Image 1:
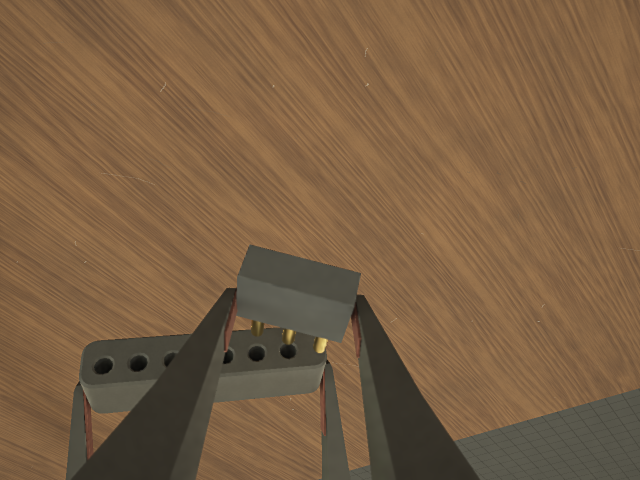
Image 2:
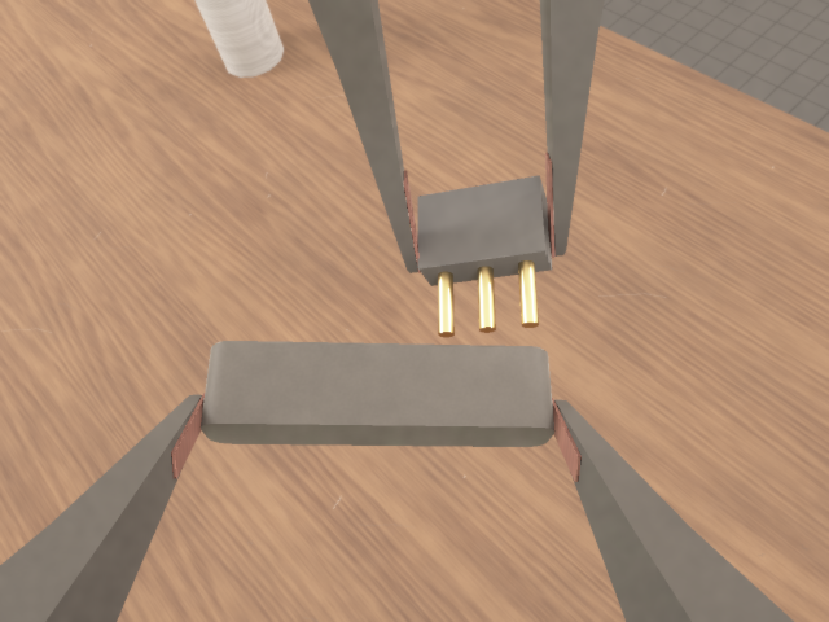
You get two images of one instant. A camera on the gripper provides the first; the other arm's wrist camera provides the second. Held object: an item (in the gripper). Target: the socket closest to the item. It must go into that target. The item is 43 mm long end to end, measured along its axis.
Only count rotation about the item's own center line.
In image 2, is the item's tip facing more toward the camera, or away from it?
toward
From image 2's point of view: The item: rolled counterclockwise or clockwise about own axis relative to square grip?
counterclockwise
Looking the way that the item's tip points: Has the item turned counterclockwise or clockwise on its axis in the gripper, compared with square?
clockwise
